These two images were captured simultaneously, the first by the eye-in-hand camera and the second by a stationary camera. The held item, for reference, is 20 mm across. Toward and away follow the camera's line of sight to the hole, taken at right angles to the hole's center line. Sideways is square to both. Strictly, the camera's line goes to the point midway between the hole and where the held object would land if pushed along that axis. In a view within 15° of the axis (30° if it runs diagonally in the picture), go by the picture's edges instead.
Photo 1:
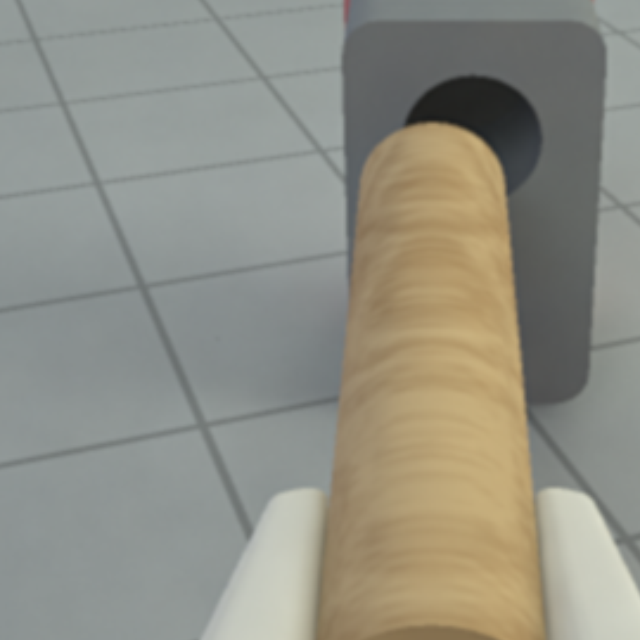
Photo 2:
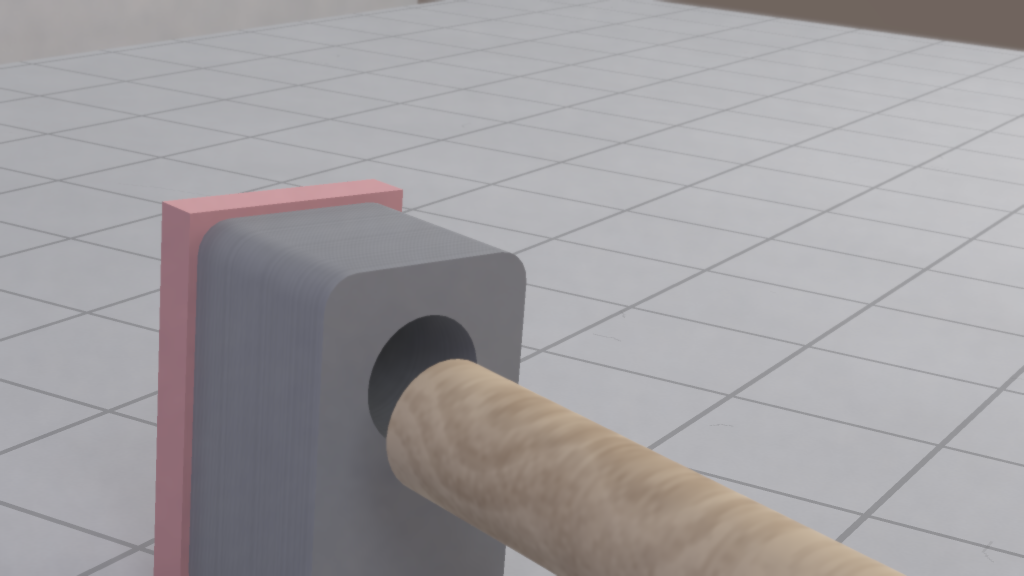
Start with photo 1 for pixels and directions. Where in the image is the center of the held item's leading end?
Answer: [432, 189]

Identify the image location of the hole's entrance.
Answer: [472, 141]

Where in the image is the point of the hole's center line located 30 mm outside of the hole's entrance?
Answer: [477, 233]

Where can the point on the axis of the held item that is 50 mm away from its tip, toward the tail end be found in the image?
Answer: [431, 392]

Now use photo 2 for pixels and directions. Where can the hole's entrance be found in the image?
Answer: [423, 381]

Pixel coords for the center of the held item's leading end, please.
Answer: [443, 426]

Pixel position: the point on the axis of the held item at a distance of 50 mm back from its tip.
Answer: [693, 561]

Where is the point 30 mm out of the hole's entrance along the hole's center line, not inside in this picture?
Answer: [557, 444]

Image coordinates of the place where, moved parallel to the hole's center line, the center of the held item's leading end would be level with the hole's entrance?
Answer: [391, 400]

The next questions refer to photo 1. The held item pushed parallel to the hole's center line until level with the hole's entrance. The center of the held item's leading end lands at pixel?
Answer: [432, 154]

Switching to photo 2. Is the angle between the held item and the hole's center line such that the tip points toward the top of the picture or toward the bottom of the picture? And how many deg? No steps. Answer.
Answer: Up, 1°

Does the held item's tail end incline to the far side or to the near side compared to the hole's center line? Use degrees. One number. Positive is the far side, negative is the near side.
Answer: +1

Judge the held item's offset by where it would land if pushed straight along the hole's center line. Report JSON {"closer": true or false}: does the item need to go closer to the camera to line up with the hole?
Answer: {"closer": false}
